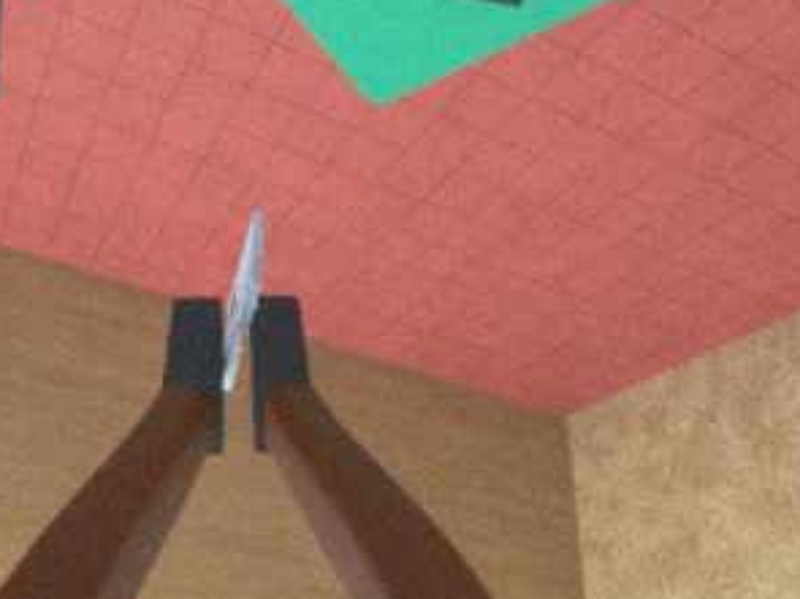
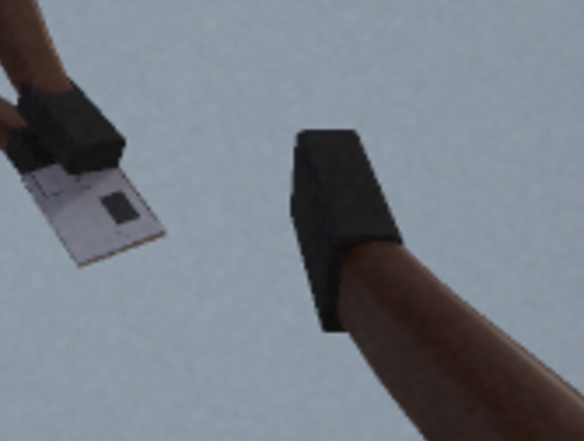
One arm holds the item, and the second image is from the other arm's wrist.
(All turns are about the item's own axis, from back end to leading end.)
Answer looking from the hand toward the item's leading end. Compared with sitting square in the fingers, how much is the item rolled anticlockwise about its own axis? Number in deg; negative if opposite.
-15
